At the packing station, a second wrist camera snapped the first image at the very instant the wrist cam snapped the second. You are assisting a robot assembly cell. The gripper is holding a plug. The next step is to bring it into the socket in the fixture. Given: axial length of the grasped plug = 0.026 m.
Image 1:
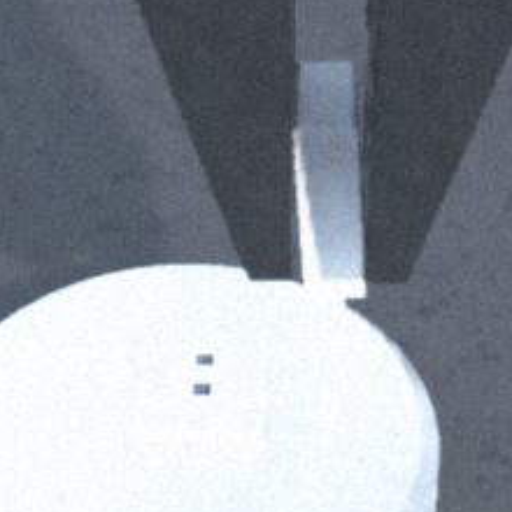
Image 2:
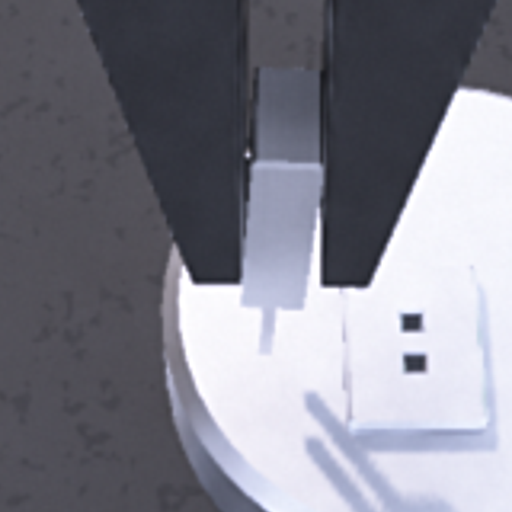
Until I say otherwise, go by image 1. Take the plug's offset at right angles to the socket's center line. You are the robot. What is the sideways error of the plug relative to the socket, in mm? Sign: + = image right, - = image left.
+11.4 mm

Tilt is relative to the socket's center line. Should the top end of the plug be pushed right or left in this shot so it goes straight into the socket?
Right.

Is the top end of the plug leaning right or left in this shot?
Left.

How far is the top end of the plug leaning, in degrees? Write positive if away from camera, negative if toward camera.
-4°
